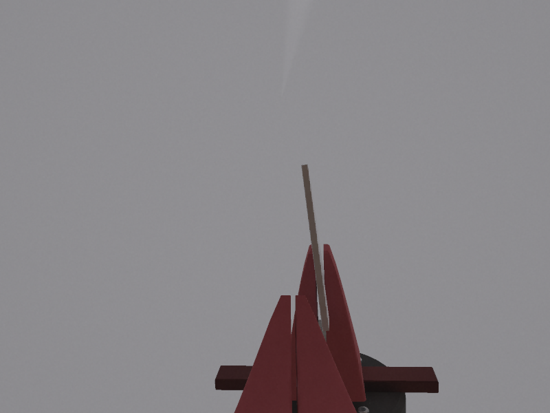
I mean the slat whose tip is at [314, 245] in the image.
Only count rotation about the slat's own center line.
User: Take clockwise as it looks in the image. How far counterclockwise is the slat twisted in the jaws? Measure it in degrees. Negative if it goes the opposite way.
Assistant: 6
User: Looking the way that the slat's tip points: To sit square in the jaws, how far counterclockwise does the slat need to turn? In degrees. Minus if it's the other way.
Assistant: 6
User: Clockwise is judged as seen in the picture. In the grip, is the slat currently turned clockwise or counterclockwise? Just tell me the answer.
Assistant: Counterclockwise
